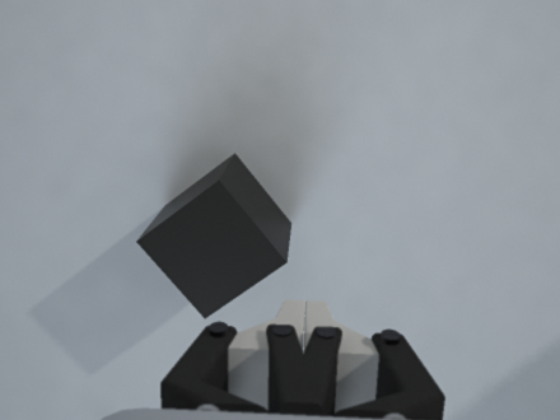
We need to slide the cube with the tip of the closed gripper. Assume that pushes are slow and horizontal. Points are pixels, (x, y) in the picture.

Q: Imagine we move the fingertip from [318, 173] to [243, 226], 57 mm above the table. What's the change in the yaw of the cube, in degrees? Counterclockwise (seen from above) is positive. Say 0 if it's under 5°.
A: 0
